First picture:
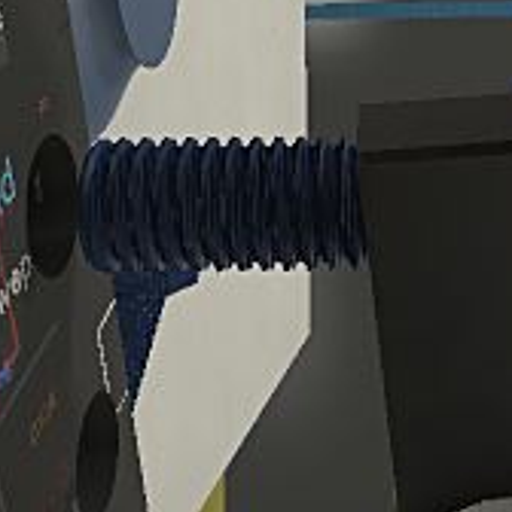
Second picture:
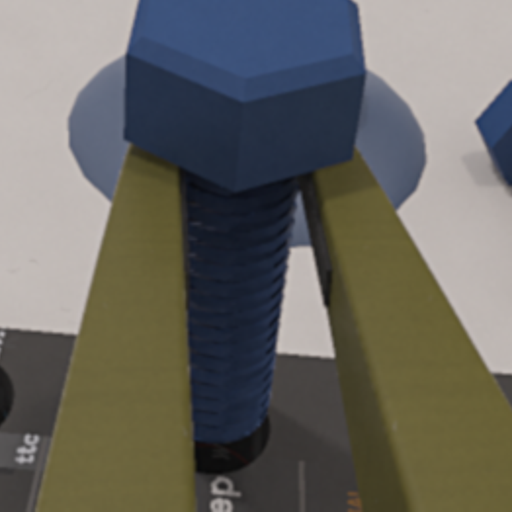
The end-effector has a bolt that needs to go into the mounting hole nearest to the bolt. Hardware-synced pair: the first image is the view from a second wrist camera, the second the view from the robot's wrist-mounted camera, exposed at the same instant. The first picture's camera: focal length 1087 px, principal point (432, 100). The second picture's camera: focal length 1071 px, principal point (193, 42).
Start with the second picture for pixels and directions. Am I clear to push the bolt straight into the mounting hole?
Yes. It's lined up and straight, so slide it straight in.
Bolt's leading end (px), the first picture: (98, 205)
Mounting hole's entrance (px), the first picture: (54, 205)
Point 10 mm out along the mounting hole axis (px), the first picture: (122, 205)
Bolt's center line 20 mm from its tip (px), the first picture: (236, 203)
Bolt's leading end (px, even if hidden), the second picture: (213, 398)
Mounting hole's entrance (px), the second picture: (211, 423)
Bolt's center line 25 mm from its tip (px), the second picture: (222, 292)
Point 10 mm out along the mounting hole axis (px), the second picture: (214, 384)
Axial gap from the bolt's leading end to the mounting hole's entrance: 7 mm
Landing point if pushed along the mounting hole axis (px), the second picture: (210, 423)
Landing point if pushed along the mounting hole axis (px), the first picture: (54, 205)
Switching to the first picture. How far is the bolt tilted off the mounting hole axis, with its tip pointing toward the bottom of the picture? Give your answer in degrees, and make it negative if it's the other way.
-0.1
